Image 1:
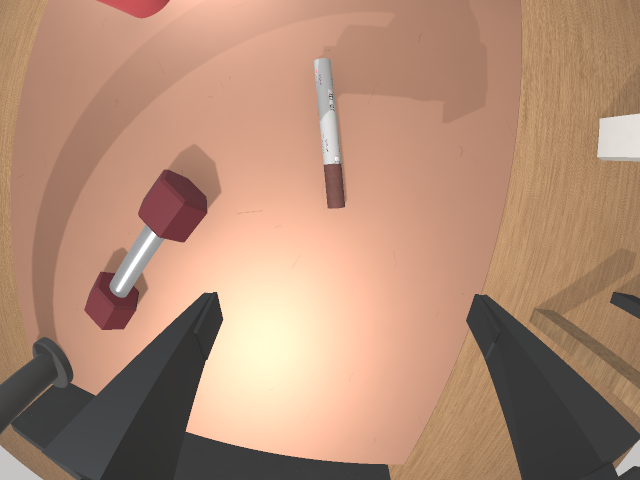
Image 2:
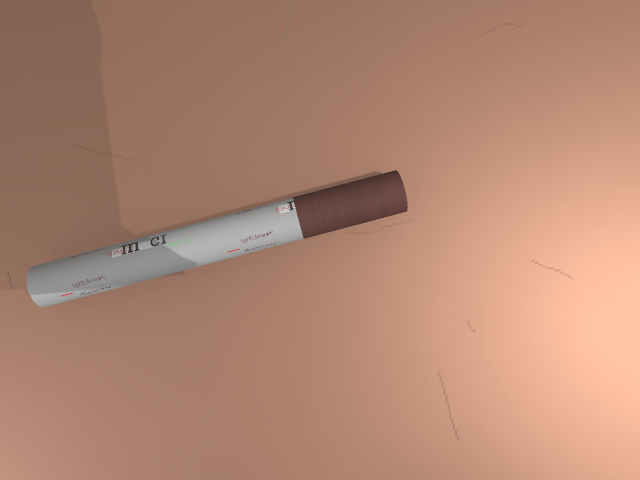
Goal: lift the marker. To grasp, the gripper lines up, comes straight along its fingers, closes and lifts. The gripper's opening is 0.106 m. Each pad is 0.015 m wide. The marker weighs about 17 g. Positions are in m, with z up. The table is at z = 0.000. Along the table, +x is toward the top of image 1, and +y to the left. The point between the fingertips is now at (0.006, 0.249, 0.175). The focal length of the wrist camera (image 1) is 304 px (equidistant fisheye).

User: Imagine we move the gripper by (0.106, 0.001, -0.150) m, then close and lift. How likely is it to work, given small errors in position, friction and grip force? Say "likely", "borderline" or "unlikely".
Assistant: unlikely
